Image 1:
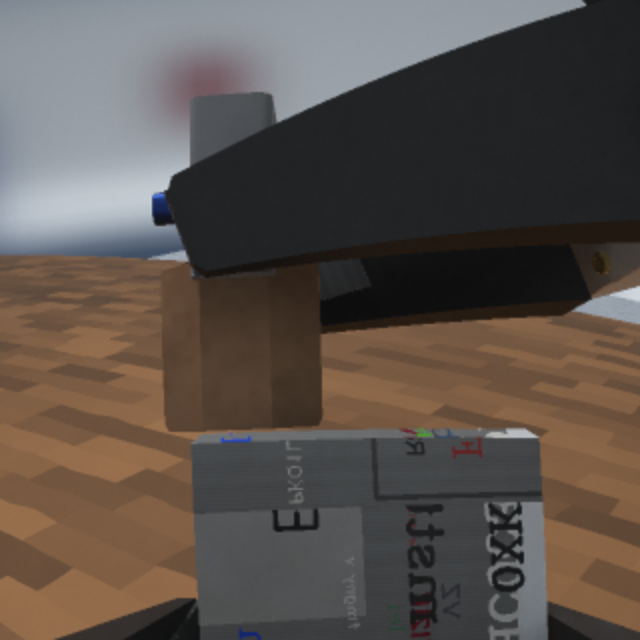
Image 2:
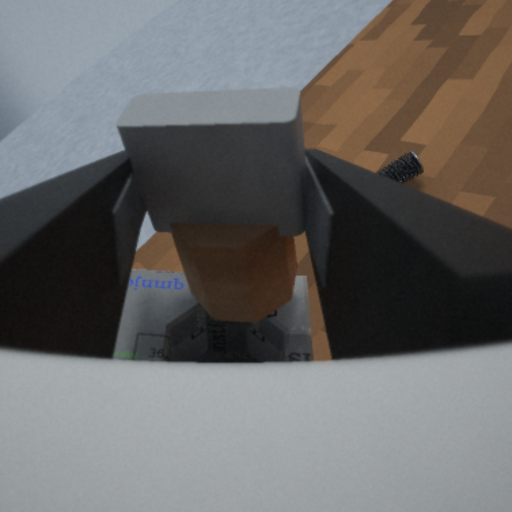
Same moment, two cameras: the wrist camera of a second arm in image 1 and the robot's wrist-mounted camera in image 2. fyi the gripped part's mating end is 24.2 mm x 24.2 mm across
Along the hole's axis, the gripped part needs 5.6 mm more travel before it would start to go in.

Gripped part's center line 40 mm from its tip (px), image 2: [215, 146]
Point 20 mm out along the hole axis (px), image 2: [227, 295]
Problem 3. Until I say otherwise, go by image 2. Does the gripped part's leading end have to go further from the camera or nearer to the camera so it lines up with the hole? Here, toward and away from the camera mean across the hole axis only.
Nearer
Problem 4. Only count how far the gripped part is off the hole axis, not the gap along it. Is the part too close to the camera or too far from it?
Too far
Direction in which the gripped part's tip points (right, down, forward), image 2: [0.16, 0.81, 0.56]
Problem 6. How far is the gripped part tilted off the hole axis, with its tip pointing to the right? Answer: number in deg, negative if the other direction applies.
10
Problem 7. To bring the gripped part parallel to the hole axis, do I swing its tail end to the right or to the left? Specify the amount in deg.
Right, 10°
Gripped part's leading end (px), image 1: [246, 428]
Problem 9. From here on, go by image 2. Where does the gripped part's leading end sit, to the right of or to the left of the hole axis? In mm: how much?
Right, 3.9 mm
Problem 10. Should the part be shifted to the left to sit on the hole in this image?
Yes
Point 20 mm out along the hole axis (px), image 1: [342, 333]
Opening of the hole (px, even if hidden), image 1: [348, 456]
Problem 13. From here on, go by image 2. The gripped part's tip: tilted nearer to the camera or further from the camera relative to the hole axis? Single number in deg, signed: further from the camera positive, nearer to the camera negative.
-1
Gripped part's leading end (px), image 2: [245, 283]
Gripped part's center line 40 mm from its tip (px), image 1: [241, 183]
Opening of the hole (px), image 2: [226, 348]
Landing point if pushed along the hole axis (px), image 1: [247, 462]
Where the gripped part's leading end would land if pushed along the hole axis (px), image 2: [244, 297]
